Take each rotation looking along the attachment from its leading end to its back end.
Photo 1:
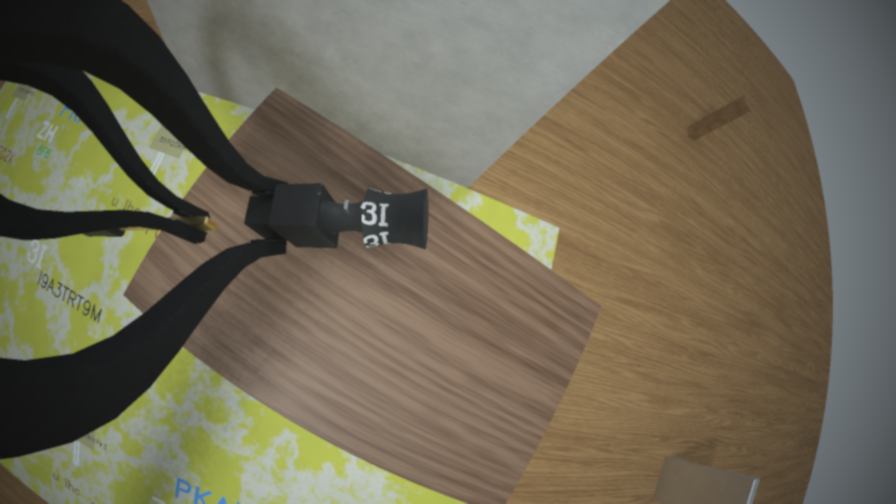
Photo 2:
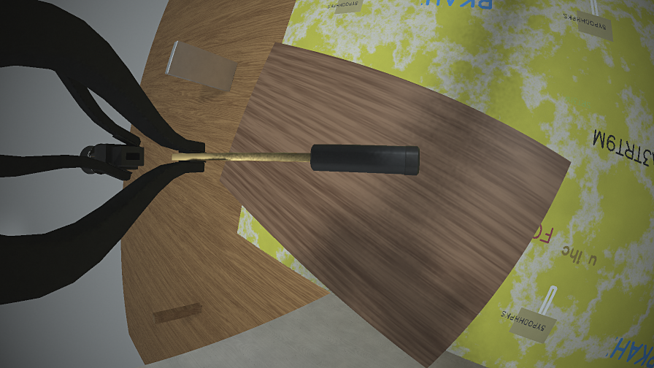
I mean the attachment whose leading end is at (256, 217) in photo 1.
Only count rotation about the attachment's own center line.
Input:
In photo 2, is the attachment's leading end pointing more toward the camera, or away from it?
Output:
toward
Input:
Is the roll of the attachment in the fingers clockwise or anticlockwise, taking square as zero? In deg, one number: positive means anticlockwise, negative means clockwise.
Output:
20
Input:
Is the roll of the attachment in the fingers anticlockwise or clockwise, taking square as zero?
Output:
anticlockwise
